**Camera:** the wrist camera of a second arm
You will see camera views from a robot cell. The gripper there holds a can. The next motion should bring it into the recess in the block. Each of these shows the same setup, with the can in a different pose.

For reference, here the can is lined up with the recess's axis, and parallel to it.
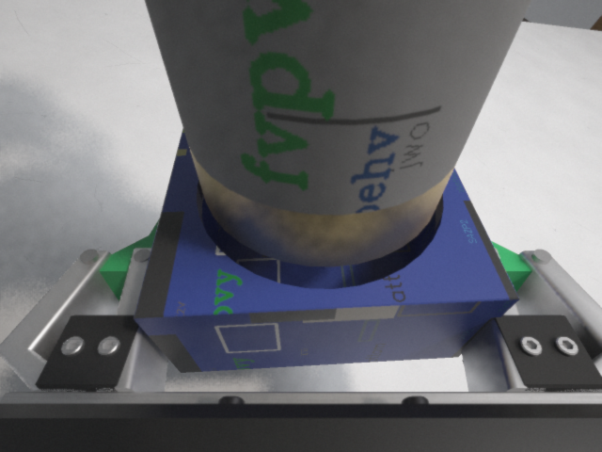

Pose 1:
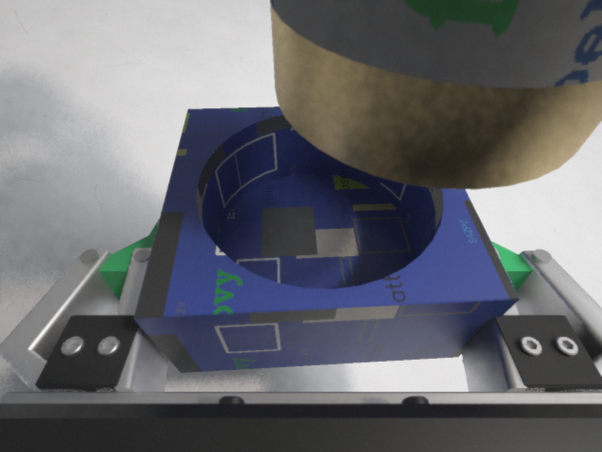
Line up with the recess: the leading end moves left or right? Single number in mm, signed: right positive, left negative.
-20.5
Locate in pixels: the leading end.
(419, 93)

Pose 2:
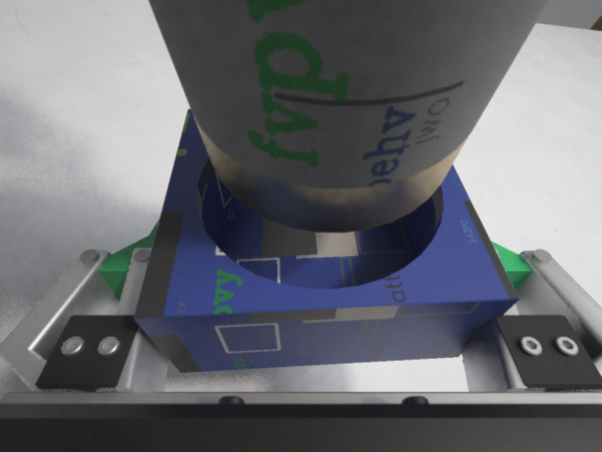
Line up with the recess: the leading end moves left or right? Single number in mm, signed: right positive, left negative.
-1.6
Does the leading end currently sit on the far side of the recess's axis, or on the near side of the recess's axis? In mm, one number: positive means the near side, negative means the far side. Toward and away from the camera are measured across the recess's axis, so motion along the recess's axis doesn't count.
-6.0
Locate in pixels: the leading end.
(328, 129)

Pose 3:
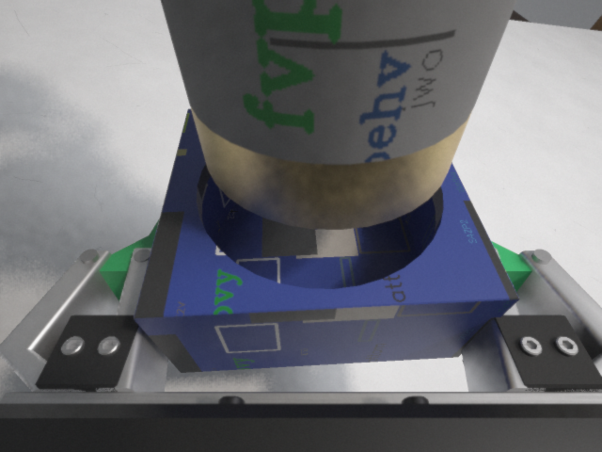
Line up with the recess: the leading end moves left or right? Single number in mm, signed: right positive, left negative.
-1.0
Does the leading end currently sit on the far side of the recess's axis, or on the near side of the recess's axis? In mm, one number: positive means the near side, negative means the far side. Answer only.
-4.0
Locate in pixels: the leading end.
(325, 144)

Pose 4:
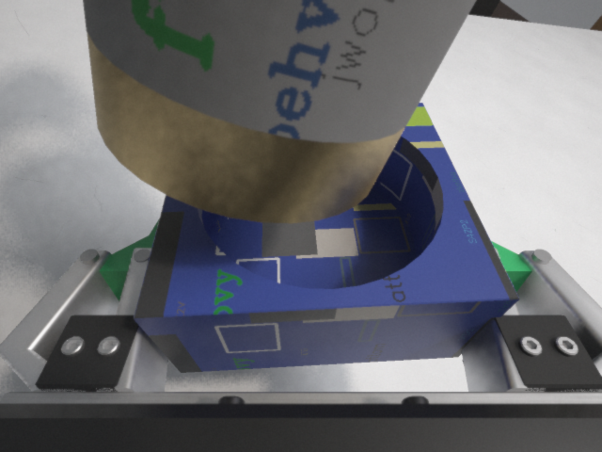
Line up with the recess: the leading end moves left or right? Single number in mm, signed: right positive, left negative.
17.7
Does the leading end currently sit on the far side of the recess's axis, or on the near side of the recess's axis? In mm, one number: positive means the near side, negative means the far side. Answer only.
1.8
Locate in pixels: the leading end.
(249, 133)

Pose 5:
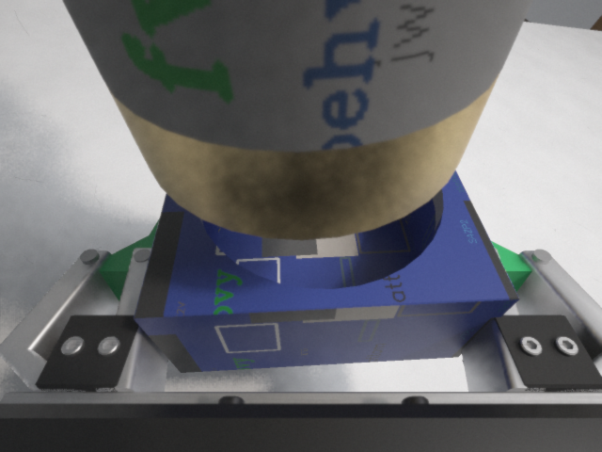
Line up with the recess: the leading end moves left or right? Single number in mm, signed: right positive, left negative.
4.5
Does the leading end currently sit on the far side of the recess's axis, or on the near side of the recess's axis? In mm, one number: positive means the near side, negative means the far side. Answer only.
9.5
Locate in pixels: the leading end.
(303, 120)

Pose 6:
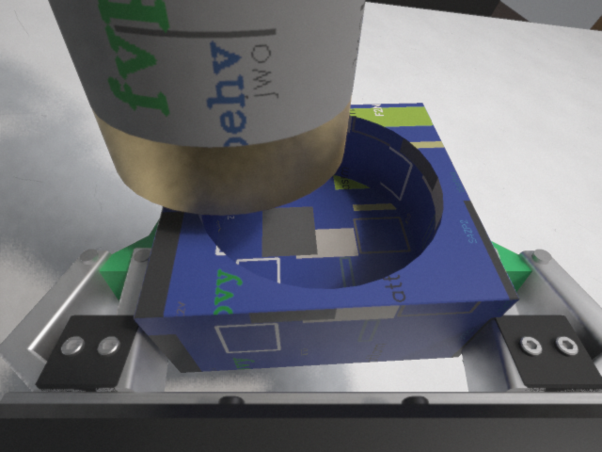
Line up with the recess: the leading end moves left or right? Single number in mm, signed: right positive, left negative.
23.7
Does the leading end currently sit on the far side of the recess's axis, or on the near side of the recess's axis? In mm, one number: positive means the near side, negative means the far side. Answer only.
-11.6
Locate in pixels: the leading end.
(234, 146)

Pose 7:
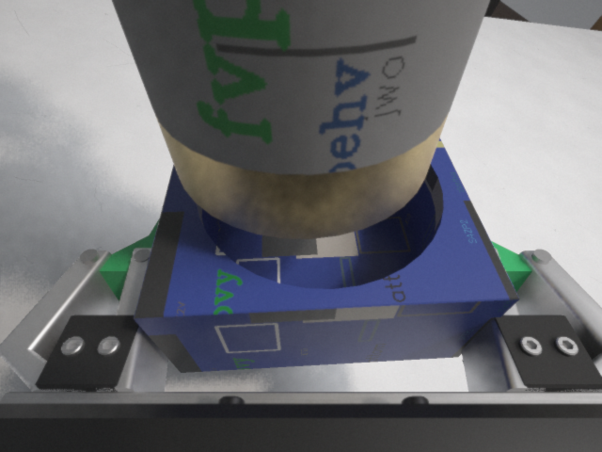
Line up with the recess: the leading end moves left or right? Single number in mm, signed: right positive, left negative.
5.1
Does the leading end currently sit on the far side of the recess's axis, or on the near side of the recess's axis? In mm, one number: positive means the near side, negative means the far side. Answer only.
-0.8
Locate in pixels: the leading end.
(301, 146)
